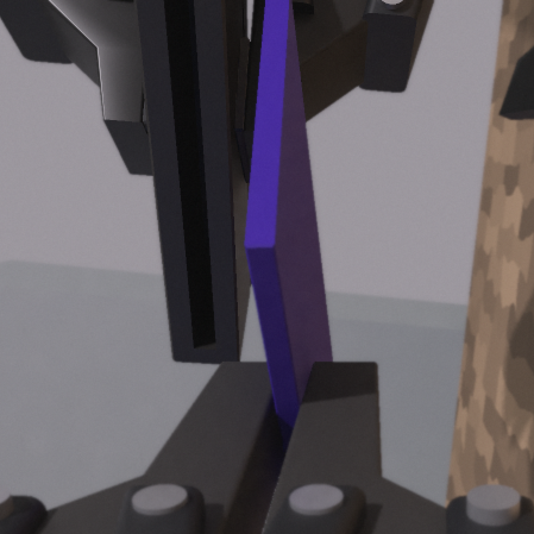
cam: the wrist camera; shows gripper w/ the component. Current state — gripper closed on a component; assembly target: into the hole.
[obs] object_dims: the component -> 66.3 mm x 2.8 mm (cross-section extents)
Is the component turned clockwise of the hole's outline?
No.

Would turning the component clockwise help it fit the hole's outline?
Yes.

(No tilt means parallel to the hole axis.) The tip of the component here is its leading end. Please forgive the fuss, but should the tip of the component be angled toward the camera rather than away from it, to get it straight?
No

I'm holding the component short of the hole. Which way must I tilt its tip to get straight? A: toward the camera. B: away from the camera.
B

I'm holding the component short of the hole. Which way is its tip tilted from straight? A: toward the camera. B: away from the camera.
A

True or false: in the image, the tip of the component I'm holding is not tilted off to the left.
False

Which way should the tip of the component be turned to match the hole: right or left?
Right

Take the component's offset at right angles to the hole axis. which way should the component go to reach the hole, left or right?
left

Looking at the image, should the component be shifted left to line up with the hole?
Yes
